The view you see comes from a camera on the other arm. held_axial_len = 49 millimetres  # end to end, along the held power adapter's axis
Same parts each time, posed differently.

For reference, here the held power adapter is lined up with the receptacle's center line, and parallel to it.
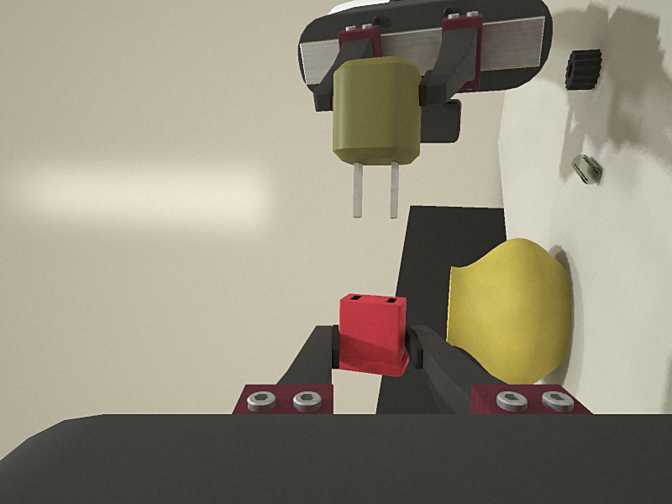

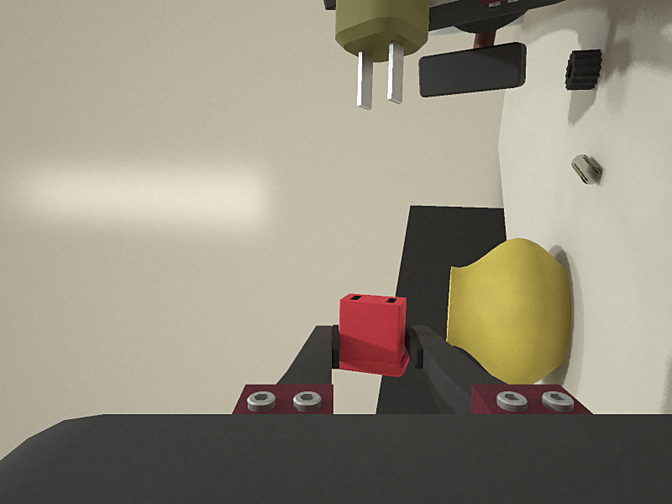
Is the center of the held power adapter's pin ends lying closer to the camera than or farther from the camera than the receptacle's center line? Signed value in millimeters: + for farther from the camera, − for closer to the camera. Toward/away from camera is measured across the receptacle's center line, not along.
3.4

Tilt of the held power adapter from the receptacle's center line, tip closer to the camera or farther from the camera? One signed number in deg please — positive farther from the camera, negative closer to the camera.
-2

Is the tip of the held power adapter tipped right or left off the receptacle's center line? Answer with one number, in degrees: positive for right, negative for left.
0

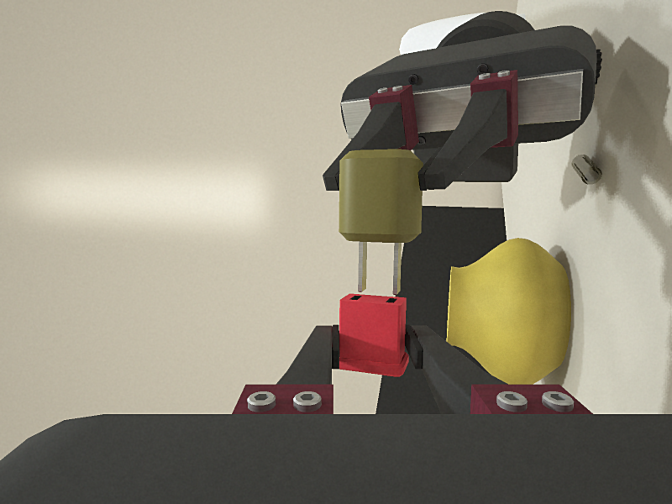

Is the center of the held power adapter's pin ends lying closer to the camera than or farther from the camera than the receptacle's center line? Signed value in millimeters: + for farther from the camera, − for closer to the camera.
6.2

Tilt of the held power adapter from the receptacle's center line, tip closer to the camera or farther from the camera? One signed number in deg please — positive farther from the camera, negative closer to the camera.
0

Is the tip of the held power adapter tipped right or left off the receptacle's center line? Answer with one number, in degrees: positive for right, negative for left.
0

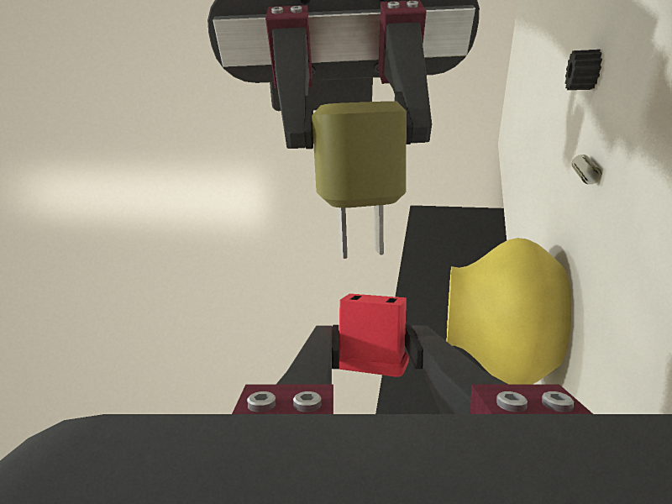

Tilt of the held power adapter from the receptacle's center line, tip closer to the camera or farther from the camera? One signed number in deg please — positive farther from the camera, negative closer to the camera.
12

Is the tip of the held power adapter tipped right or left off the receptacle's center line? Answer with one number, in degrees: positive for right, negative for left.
2
